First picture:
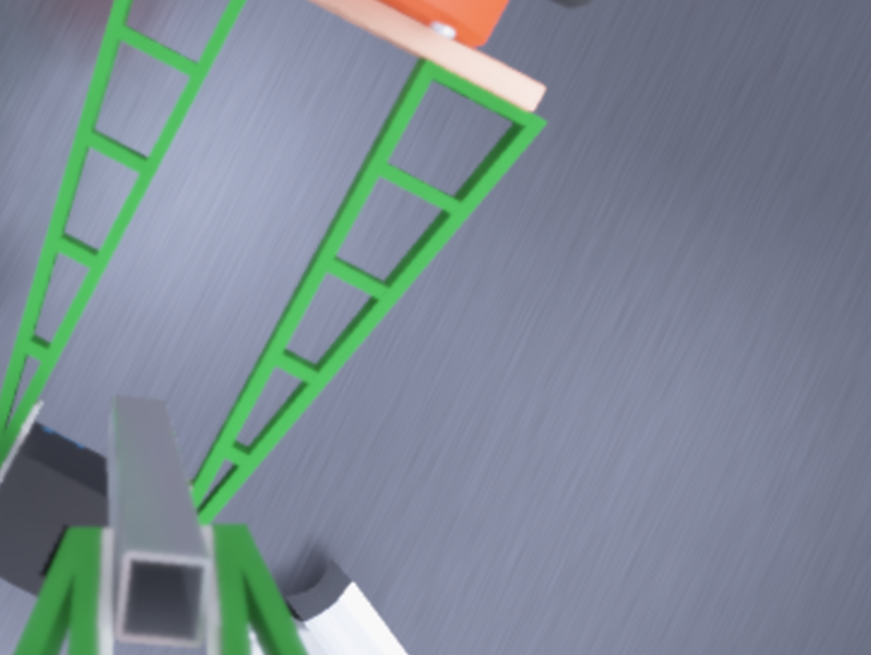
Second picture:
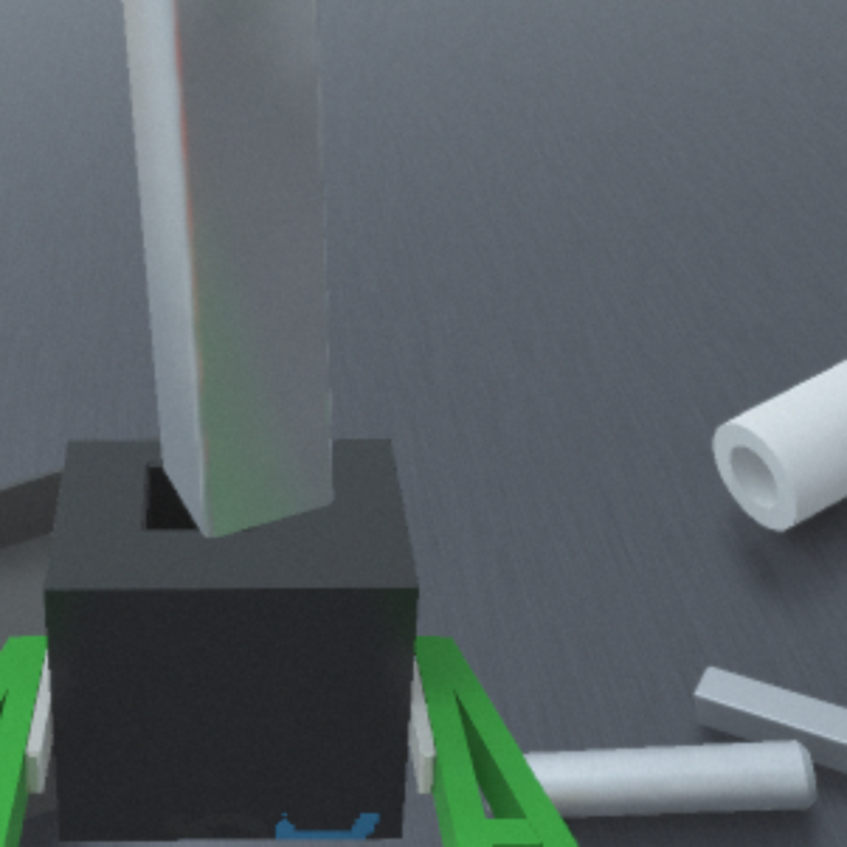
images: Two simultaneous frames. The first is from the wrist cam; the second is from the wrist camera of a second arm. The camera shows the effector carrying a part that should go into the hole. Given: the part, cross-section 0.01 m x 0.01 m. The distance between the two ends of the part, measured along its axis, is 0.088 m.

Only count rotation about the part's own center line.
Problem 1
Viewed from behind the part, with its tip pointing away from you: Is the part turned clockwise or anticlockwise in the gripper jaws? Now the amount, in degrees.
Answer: clockwise, 8°
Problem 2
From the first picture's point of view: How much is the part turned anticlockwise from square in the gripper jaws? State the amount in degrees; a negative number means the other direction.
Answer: -8
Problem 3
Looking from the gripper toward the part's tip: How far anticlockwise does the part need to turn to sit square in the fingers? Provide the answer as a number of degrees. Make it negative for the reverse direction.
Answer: 8
